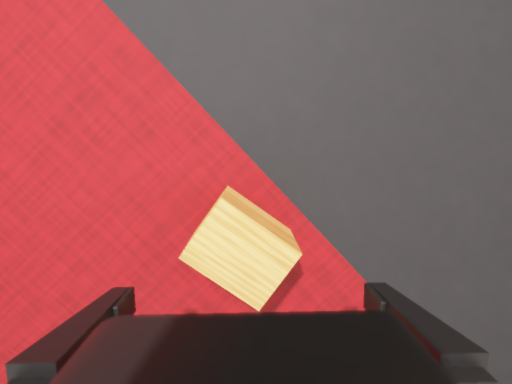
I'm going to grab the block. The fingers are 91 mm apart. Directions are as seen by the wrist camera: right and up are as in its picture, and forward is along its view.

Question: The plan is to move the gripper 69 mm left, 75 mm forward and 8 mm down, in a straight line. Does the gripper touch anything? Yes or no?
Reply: Yes
